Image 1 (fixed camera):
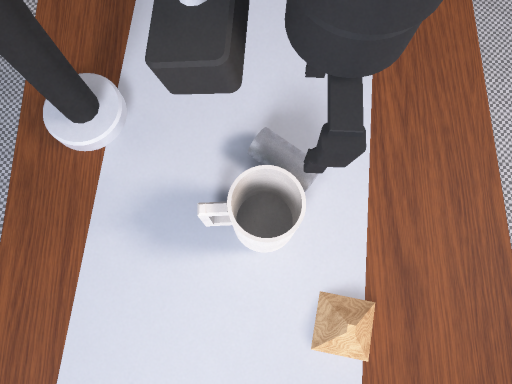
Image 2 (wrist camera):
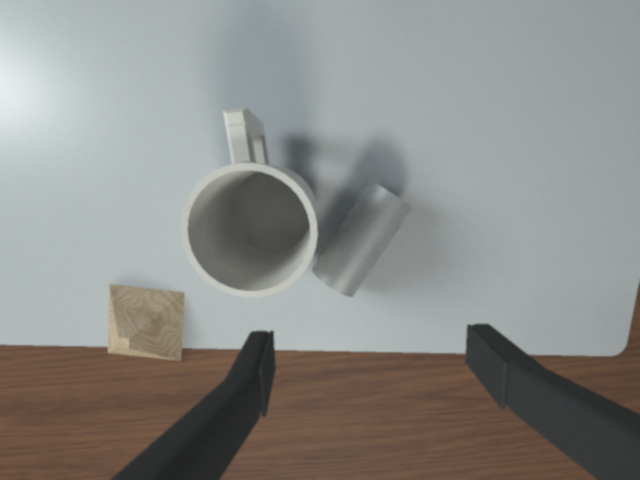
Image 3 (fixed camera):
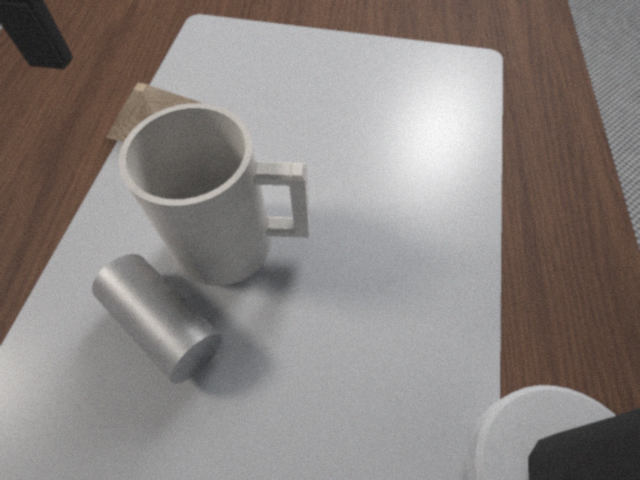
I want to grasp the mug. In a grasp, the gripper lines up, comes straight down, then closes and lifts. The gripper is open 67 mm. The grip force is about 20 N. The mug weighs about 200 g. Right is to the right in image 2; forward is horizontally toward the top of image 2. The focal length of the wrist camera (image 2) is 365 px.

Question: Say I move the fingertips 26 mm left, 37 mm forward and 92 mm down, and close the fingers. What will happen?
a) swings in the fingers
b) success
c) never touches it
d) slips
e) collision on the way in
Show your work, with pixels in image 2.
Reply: Open fingertips: (246, 213) and (362, 210)
Their height above the table: 65 mm
Way in: clear.
The fingers overlap it by 30 mm from their tips.
Width at the pads: 5 mm
Once gripped, the pads press on it about 10° from head-on.
Weight: about 200 g
Center of mass: (262, 208), 32 mm horizontally from the middle of where it's gripped
The pads can hold that.
Answer: b
